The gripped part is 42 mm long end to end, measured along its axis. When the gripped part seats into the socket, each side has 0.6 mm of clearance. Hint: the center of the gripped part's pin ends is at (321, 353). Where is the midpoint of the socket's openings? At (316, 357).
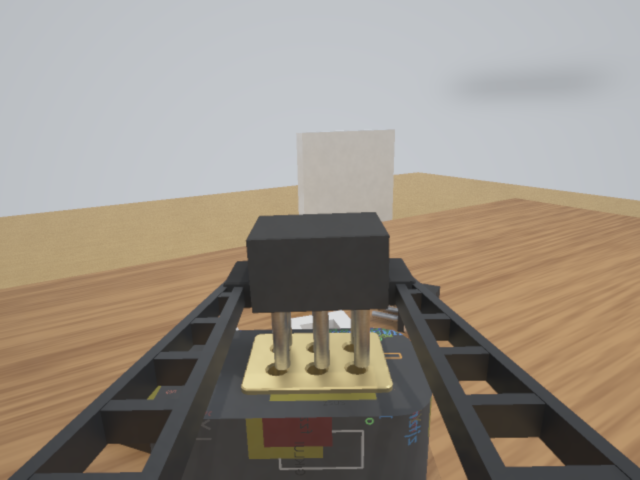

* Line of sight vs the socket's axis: 58°
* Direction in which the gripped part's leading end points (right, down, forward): [0.04, 0.95, 0.30]
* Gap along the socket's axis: 1.5 mm
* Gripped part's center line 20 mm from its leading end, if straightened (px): (320, 294)
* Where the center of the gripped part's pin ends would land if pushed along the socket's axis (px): (322, 357)
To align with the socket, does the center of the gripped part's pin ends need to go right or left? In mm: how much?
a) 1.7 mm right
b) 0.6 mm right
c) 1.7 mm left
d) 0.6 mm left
c
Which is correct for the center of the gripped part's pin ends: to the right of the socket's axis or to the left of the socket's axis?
Right
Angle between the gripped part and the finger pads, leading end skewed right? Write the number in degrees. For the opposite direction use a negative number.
1
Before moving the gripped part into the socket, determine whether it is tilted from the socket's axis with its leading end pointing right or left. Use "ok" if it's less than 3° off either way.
ok
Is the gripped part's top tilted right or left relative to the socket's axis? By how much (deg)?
1° left
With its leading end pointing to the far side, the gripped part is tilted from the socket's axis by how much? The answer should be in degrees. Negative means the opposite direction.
1
